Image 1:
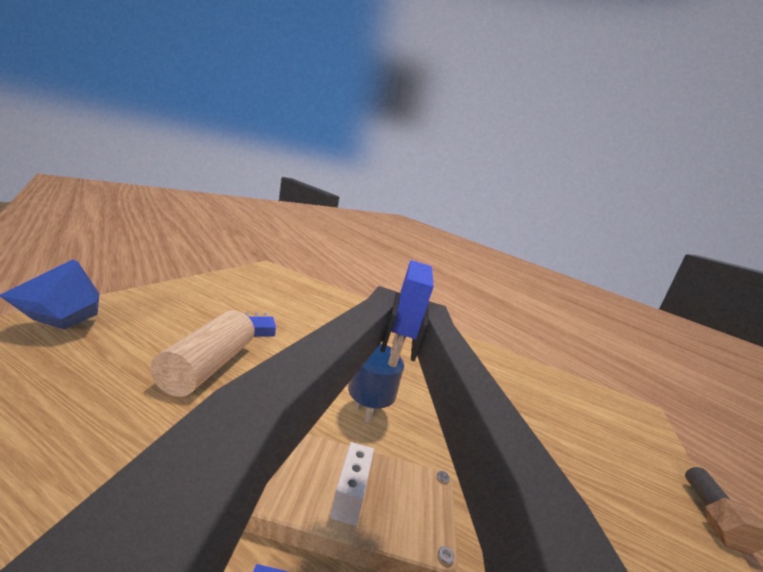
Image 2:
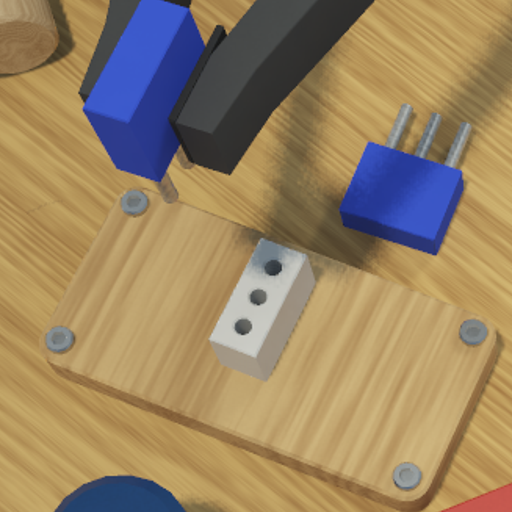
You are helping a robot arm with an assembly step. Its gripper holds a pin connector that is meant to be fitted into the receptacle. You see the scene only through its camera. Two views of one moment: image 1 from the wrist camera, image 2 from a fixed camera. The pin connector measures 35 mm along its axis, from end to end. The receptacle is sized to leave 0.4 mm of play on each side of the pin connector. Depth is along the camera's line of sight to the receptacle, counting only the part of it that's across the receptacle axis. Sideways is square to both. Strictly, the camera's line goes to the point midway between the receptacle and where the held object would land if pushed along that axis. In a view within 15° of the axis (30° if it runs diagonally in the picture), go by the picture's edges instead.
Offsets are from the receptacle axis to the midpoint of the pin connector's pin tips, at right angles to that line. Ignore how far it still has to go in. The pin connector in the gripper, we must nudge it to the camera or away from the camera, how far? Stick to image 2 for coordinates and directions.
To the camera, 2.9 mm.
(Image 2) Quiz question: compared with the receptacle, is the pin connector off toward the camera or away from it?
Away from it
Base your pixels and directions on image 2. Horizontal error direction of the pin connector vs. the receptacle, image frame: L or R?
L
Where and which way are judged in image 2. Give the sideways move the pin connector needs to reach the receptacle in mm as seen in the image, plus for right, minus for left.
+2.8 mm
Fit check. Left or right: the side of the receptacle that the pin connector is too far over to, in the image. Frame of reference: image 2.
Left
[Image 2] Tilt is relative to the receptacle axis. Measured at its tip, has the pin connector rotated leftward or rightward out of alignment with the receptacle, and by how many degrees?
Rightward, 2°
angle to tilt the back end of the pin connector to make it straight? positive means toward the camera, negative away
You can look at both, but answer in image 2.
+3°
